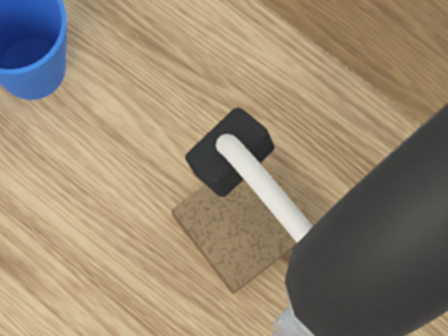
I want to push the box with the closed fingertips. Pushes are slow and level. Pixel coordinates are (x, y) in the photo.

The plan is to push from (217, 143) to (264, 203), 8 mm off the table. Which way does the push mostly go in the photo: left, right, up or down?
down

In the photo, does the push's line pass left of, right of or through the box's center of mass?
Right of it

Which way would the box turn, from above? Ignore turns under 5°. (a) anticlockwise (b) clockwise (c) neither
b
